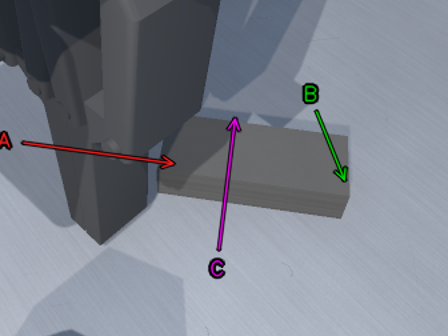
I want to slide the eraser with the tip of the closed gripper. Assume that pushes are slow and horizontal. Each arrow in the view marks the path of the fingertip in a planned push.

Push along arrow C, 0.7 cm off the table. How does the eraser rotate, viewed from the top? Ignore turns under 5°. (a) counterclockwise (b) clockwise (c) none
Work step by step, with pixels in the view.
The push goes from (218, 249) to (235, 119).
In the view, it goes mostly up.
The center of mass is at (252, 164).
The push's line passes left of the center of mass.
Pushing up, left of the center of mass, turns it clockwise.
Answer: b
